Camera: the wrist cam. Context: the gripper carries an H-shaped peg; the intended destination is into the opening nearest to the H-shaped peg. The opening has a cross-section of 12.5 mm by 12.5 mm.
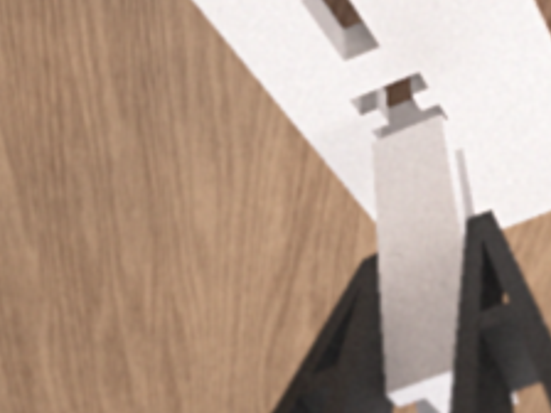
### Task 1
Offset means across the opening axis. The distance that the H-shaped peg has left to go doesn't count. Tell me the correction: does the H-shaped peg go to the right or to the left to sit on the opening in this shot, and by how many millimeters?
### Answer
To the left, 2.7 millimeters
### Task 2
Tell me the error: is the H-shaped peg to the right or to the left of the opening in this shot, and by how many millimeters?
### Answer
To the right, 2.7 millimeters
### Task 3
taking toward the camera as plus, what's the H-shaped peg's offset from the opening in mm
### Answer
+3.1 mm
